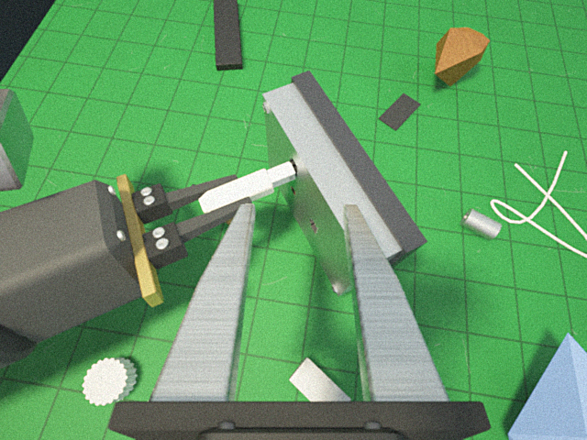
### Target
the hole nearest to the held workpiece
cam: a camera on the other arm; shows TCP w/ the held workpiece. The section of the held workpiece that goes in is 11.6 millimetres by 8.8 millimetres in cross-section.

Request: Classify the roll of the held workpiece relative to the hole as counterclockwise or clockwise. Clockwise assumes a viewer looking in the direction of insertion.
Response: Clockwise

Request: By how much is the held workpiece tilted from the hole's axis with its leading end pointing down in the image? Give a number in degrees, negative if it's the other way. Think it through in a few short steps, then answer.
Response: Leading end at (292, 171)
50 mm back along its center line: (214, 203)
If it were straight, that would be at (214, 205)
The difference has a component of 1.7 px up in the image
At about 1.76 px/mm, that's 1.7 / 1.76 = 1.0 mm
Its rear end leans asin(1.0 / 50) = 1° that way, so its leading end points down in the image
Answer: 1

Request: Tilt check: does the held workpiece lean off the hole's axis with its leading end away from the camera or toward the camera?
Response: Toward
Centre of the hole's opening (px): (294, 167)
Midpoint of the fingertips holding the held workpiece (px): (244, 189)
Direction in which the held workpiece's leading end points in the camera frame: [0.92, -0.39, 0.10]
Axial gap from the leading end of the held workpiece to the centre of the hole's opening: 0.9 mm
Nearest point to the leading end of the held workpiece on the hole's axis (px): (293, 167)
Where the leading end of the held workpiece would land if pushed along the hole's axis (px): (294, 170)
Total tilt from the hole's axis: 6 degrees
